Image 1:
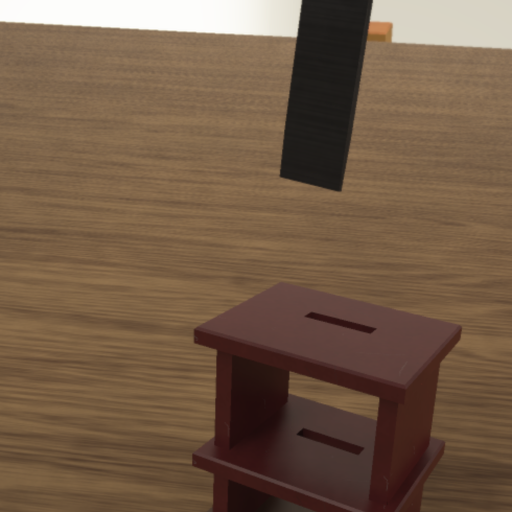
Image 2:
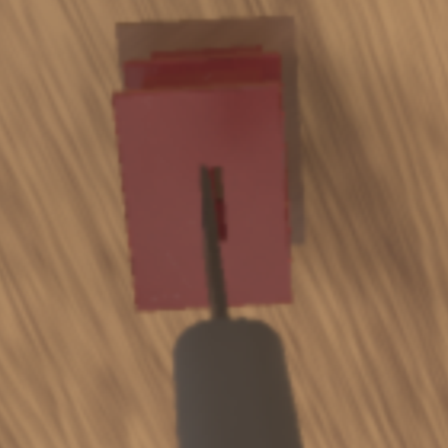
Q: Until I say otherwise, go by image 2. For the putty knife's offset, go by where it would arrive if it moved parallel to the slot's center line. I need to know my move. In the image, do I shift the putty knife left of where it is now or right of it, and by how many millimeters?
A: Right of it, 1.9 mm
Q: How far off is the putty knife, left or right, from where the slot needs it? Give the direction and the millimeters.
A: 1.9 mm left
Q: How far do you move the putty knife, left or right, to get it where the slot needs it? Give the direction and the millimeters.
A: 1.9 mm right
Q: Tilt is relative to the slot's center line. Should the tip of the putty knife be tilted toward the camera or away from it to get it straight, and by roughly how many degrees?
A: Away from the camera, 2°
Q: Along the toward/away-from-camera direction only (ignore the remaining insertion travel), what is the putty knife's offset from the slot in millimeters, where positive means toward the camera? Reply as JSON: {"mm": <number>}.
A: {"mm": 6.8}
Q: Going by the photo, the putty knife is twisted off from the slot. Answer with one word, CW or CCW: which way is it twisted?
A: CW
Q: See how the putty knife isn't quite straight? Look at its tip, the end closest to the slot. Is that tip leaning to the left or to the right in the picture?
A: Left
